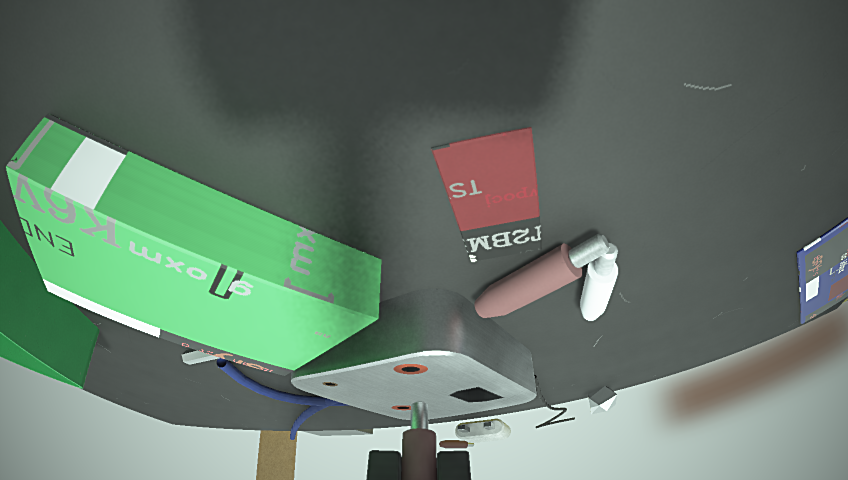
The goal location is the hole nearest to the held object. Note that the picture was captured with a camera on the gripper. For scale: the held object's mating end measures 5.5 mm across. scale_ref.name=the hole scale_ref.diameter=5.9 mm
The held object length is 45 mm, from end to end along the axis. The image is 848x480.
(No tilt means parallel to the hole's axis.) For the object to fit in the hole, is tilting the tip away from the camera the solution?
No

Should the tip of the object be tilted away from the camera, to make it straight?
No

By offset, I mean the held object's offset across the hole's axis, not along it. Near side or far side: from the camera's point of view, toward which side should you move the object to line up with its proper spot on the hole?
Near side

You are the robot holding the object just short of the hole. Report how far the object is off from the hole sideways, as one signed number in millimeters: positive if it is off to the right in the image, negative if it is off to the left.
+2.7 mm
